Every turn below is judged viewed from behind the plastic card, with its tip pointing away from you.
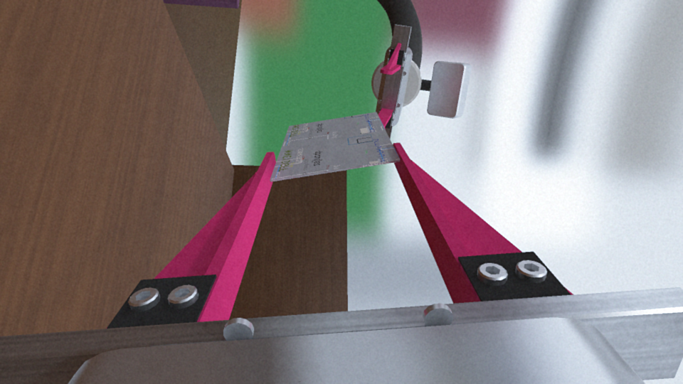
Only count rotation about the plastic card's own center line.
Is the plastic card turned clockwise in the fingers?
No
